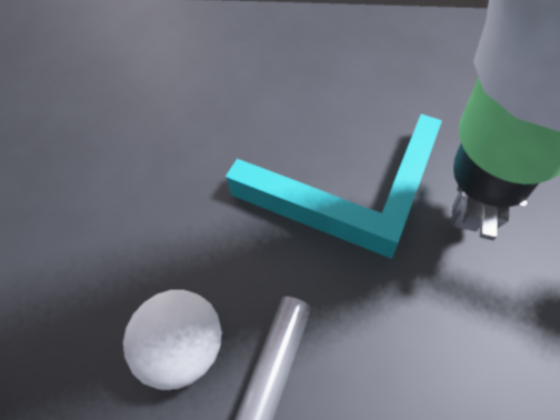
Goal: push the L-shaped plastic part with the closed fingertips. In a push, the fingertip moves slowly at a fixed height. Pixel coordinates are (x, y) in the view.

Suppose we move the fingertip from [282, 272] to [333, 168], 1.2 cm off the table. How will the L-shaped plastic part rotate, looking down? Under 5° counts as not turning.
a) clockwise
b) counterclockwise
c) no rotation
a
